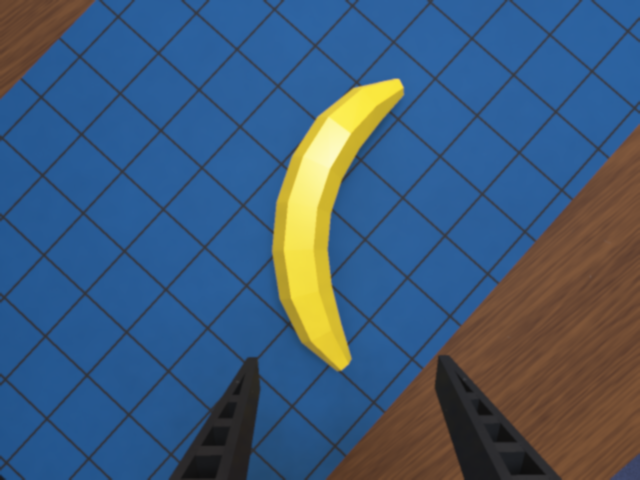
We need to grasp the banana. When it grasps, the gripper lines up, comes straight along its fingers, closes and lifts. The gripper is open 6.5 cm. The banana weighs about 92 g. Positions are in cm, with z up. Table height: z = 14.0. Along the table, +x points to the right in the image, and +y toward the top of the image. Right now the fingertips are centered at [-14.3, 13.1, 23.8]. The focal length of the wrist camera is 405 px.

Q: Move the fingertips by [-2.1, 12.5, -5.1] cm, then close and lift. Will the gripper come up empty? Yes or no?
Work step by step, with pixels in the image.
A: Open fingertips: [233, 94] and [362, 93]
Their height above the table: 4.7 cm
Way in: clear.
Between the pads: nothing. They close 2.1 cm short of it.
Answer: Yes

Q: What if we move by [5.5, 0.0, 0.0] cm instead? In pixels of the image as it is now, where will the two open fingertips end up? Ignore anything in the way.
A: [409, 373] and [586, 371]
